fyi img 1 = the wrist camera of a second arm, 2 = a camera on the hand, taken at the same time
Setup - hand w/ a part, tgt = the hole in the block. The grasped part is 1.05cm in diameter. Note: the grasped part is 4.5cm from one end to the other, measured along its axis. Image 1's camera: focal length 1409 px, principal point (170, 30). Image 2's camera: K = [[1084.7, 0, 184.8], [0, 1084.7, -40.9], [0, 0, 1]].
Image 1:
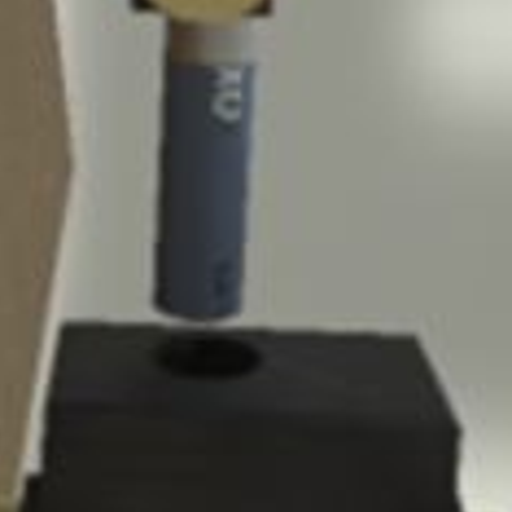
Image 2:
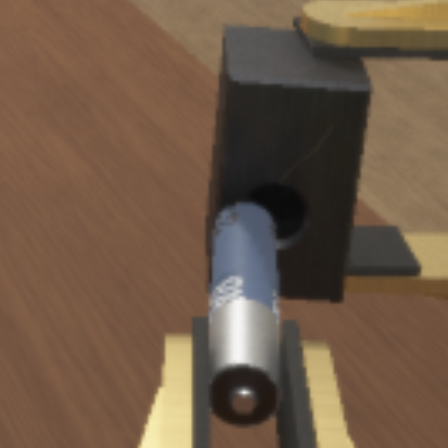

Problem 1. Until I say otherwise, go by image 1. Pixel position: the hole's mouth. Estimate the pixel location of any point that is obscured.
(205, 356)
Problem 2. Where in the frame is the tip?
(196, 309)
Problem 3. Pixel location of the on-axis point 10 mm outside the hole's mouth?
(210, 269)
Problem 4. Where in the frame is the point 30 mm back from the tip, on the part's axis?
(209, 48)
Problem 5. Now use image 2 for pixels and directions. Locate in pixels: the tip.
(244, 229)
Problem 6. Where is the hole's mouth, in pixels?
(274, 216)
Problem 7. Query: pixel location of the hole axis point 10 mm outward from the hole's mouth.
(278, 246)
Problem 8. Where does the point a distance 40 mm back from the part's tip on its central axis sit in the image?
(243, 377)
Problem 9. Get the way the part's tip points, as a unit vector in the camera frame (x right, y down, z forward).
[0.06, -0.28, 0.96]
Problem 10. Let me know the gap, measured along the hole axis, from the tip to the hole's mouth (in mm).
3 mm
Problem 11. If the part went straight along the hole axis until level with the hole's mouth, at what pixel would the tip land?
(244, 219)
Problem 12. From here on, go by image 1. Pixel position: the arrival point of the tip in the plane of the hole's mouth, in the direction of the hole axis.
(195, 338)
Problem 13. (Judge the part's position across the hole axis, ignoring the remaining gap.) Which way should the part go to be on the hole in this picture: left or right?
right
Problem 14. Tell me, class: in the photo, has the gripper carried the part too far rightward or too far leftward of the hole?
It has carried it too far leftward.
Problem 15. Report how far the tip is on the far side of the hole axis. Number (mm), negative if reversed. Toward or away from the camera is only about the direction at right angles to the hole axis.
5
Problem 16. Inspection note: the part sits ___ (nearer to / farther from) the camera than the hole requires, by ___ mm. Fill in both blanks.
Farther from, 5 mm
